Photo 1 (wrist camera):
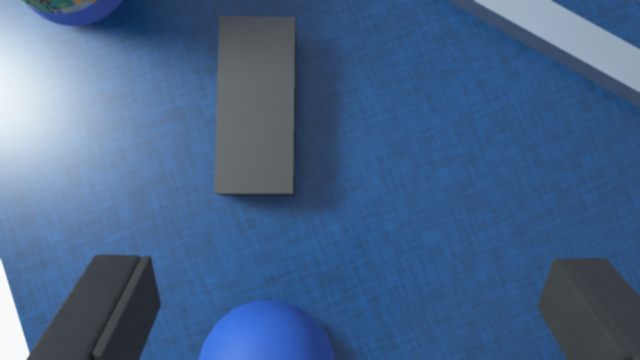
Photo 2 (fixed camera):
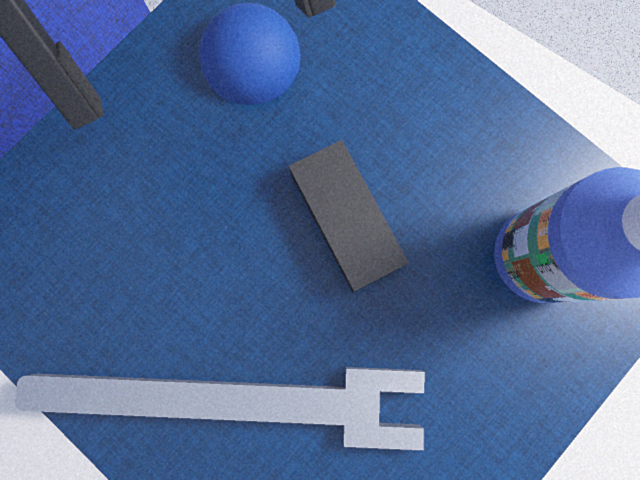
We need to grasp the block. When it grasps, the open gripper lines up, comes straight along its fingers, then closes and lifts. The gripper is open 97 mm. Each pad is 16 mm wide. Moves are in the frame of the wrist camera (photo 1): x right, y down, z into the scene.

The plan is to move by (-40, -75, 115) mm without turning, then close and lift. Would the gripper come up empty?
No.
